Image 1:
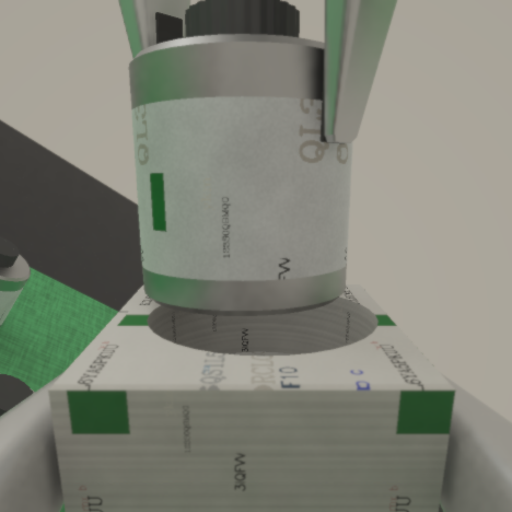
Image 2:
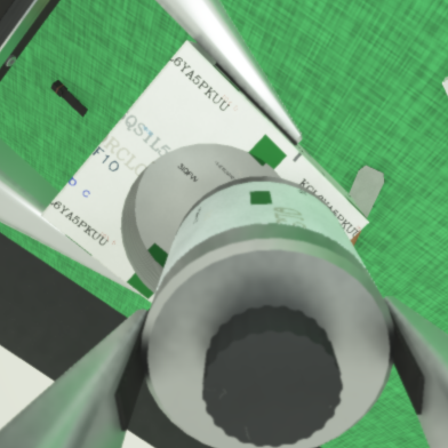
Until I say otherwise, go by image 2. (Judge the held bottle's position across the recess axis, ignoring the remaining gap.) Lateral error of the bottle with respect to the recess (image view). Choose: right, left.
Right
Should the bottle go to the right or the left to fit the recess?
It should go to the left.
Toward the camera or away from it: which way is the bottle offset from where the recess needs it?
Away
